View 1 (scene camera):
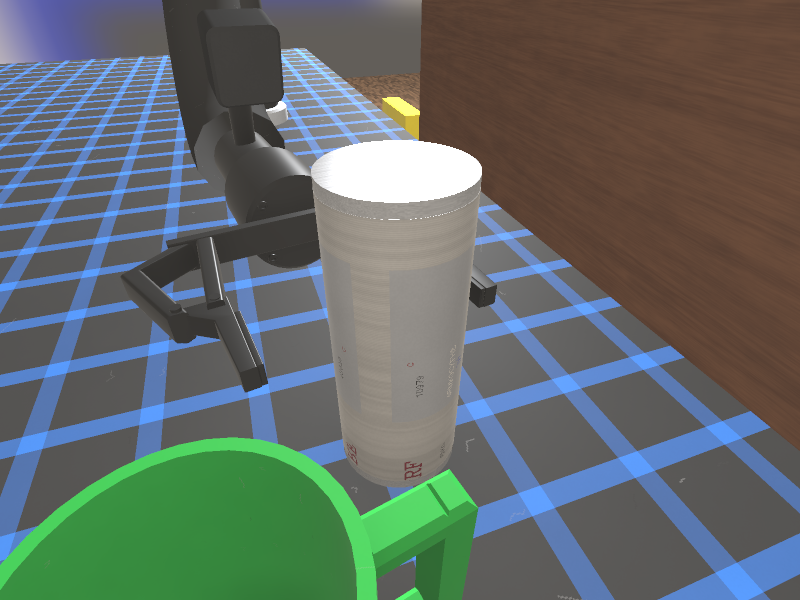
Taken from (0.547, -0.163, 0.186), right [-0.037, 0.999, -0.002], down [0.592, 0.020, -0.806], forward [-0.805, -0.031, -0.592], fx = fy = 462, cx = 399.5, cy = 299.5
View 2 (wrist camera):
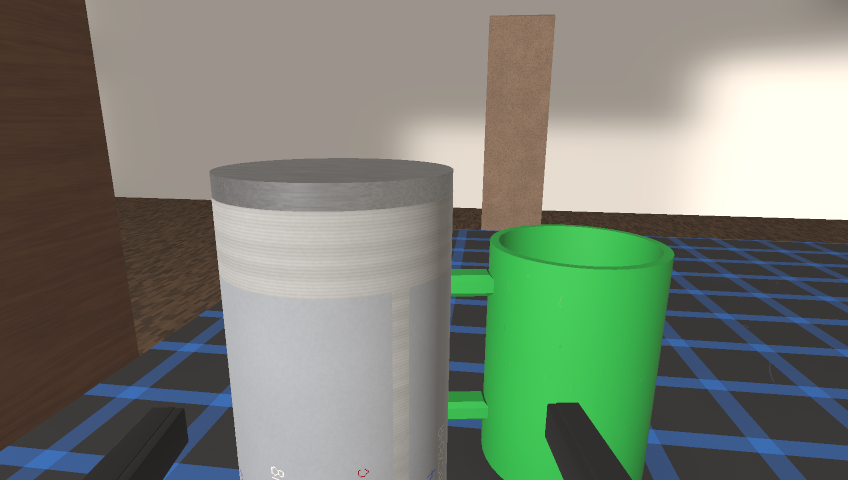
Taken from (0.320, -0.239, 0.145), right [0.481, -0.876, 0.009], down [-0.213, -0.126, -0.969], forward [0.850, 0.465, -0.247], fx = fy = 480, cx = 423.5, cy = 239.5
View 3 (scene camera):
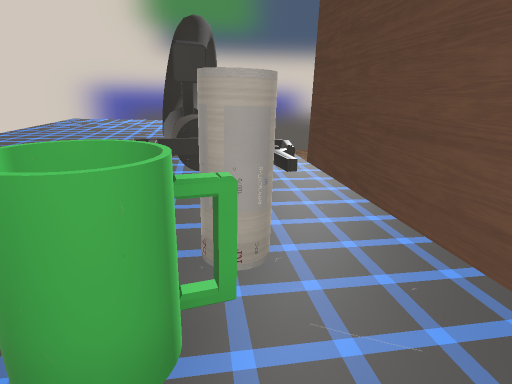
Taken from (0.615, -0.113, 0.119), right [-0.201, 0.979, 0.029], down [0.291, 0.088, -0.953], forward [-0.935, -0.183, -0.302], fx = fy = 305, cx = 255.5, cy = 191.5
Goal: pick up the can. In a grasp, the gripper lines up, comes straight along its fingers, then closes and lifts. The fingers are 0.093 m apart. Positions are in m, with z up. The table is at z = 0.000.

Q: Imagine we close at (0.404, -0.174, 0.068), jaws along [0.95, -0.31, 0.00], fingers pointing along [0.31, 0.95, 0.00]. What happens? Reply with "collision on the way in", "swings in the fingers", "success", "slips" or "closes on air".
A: success
